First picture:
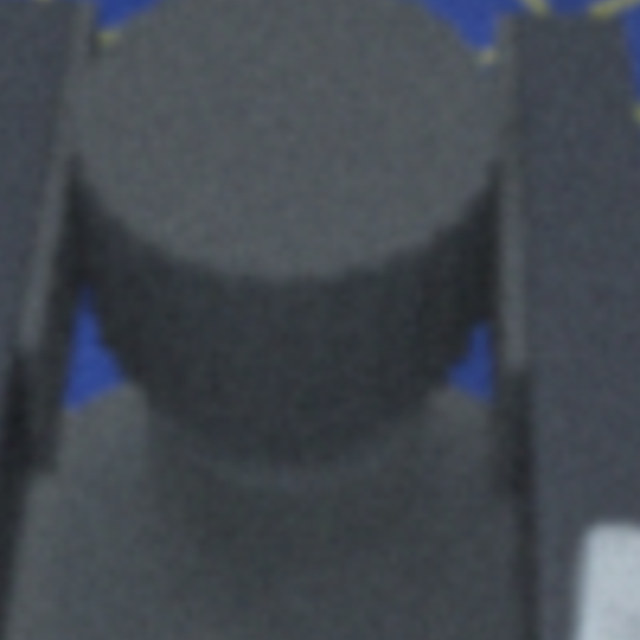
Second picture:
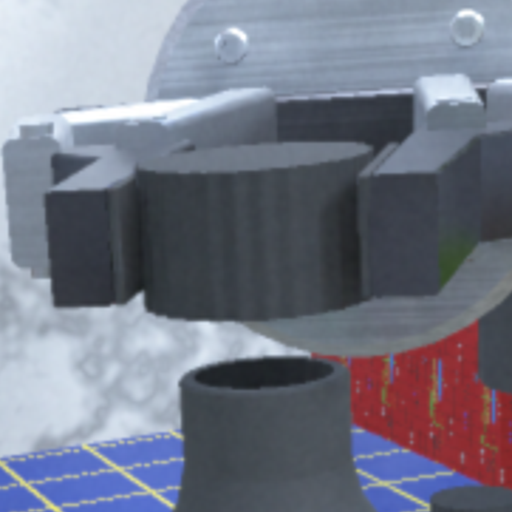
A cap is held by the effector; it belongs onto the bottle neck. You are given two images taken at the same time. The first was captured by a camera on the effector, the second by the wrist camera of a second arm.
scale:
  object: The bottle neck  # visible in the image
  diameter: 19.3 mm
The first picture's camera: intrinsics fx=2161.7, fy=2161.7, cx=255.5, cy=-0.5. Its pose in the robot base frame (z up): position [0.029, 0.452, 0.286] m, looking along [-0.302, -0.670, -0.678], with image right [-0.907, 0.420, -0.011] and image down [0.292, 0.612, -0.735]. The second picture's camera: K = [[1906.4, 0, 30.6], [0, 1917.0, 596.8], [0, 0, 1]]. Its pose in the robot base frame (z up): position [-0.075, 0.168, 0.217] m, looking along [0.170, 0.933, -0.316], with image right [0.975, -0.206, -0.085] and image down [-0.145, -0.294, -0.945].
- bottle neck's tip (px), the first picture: [286, 363]
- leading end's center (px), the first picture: [287, 281]
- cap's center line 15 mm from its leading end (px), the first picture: [286, 118]
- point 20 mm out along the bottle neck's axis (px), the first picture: [286, 158]
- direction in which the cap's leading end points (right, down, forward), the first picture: [0.01, 0.74, 0.68]
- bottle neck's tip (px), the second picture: [263, 373]
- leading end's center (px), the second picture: [259, 299]
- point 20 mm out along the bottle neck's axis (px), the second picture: [255, 193]
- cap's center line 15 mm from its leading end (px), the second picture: [253, 161]
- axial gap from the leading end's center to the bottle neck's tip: 0.0084 m
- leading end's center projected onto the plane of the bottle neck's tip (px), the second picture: [262, 373]
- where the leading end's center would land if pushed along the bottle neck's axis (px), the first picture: [287, 362]
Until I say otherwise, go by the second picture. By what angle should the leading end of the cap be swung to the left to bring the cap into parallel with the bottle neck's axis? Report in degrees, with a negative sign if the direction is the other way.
0.0
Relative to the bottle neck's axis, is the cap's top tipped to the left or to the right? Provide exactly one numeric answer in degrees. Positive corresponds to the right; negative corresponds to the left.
0.0
